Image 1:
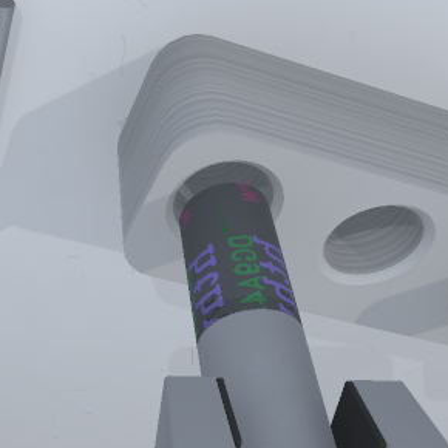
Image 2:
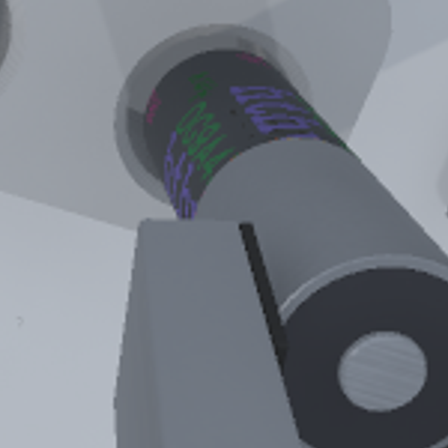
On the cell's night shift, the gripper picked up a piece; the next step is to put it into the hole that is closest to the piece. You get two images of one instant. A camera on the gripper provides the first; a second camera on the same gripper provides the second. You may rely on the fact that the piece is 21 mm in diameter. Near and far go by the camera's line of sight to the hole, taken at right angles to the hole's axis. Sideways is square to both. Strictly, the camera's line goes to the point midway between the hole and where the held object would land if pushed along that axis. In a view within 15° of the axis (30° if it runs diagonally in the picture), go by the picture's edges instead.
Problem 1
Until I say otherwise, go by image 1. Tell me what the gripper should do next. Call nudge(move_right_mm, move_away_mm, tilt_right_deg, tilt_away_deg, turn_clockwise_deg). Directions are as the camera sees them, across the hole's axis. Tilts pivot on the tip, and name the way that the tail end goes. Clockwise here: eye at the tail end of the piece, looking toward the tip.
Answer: nudge(0.4, -0.5, 0, 0, 0)
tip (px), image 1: (223, 216)
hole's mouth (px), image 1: (223, 208)
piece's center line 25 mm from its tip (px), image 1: (239, 294)
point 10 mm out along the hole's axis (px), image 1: (229, 236)
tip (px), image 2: (219, 122)
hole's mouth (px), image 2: (213, 120)
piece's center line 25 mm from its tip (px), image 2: (260, 185)
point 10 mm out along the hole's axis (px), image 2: (228, 143)
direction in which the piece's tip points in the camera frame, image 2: [0.03, -0.33, 0.94]
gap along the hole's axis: 2.5 mm
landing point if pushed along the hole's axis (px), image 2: (215, 116)
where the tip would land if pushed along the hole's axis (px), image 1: (222, 210)
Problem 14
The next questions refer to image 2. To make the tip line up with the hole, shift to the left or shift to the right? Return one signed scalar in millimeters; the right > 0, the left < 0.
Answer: -0.3
